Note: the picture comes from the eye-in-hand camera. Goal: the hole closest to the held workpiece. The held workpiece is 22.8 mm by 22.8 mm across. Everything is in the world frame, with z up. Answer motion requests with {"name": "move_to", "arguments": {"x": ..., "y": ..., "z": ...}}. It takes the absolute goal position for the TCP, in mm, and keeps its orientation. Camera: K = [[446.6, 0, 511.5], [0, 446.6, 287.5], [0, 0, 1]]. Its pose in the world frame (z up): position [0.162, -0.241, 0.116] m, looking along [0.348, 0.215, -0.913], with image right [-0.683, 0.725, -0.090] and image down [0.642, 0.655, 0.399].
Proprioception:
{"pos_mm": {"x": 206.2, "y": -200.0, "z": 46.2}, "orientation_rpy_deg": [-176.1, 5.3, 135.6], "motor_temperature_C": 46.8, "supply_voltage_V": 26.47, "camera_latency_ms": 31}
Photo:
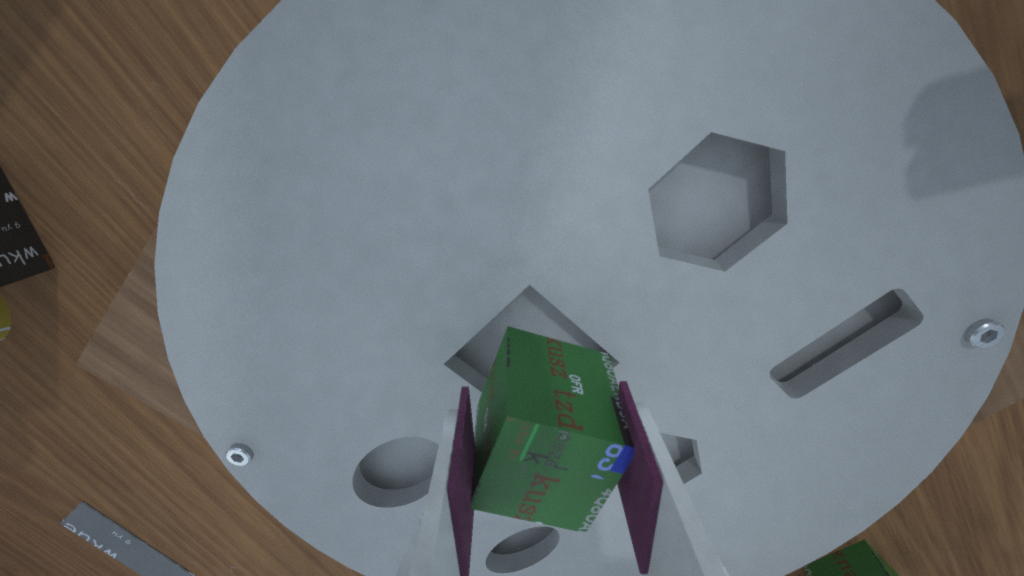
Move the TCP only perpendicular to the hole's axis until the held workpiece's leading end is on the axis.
{"name": "move_to", "arguments": {"x": 208.1, "y": -201.0, "z": 46.3}}
